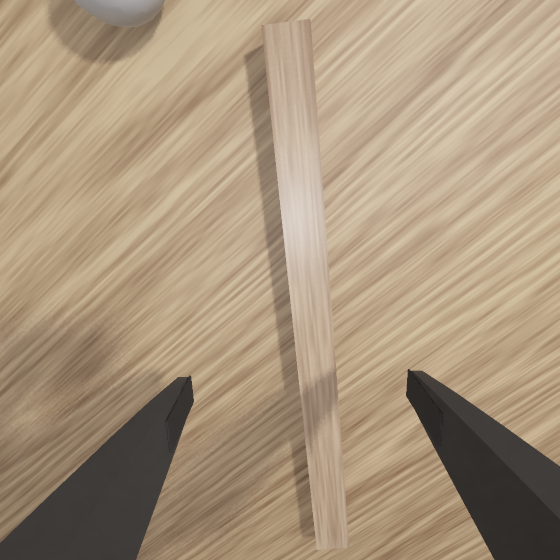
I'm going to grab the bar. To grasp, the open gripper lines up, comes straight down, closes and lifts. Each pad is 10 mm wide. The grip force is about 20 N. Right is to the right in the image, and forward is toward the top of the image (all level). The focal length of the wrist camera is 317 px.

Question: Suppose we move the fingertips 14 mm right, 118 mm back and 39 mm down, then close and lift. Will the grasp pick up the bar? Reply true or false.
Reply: true
